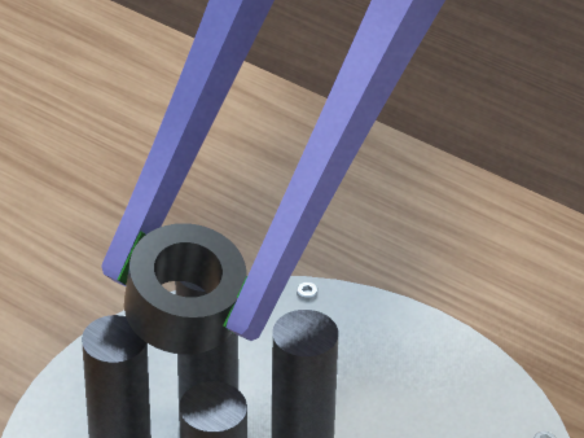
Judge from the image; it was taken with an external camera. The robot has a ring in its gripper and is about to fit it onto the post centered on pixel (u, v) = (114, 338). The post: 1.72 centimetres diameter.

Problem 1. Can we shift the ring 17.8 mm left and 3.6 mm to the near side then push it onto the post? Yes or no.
No. Swing the ring's upper end 7° left and 9° to the far side, pivoting on its bottom. Then make that move, and guide it straight on.
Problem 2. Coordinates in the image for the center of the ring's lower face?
[181, 308]
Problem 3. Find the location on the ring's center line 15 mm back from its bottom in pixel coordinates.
[187, 273]
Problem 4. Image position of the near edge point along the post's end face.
[115, 362]
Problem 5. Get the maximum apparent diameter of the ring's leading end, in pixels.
115 px
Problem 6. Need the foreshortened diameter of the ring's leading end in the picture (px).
92 px
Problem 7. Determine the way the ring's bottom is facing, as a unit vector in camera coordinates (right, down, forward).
[-0.06, 0.61, 0.79]
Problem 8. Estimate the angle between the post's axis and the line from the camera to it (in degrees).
44°
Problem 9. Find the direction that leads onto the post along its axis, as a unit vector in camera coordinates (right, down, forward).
[0.06, 0.72, 0.69]
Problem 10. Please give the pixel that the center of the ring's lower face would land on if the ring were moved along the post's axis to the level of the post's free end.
[181, 325]
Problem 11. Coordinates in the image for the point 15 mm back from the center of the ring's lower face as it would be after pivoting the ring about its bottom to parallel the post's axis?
[179, 266]
